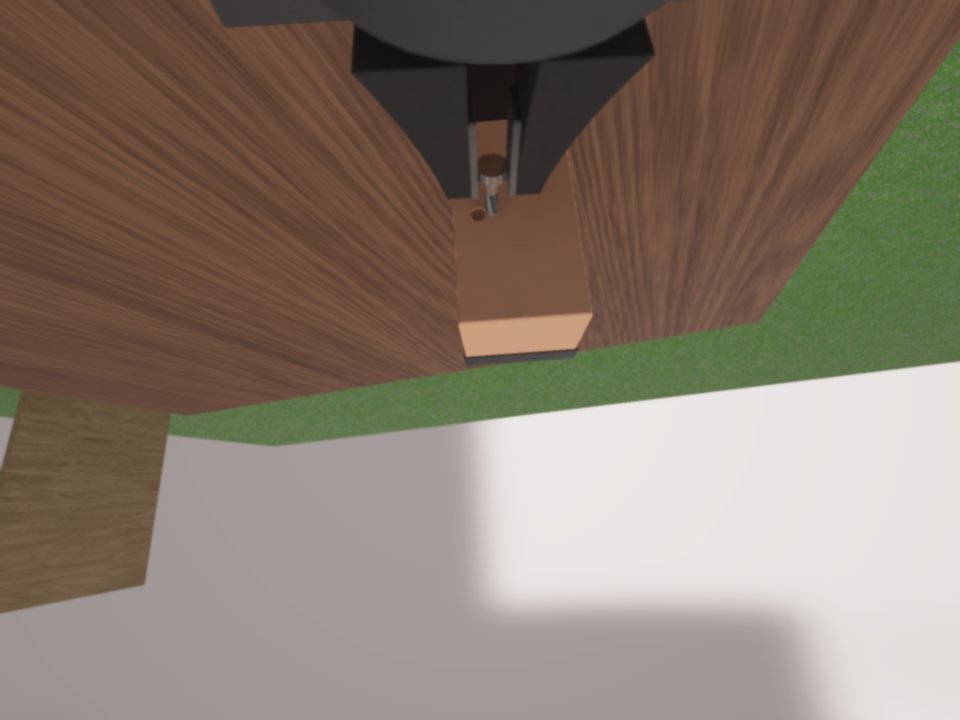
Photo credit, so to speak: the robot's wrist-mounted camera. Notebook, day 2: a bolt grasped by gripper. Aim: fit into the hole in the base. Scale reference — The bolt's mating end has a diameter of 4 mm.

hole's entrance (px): (478, 213)
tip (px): (491, 210)
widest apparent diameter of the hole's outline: 14 px
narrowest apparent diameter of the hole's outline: 12 px
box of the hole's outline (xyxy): [470, 207, 485, 220]
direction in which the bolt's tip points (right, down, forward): [0.01, 0.39, 0.92]
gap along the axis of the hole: 1.4 mm
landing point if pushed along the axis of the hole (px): (491, 213)
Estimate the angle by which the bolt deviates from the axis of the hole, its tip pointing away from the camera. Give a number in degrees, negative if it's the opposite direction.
-5.6
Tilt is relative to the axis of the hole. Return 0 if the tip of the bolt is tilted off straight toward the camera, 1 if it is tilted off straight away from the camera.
0
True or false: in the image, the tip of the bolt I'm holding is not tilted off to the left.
False
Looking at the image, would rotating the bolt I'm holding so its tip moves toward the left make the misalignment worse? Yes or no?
Yes
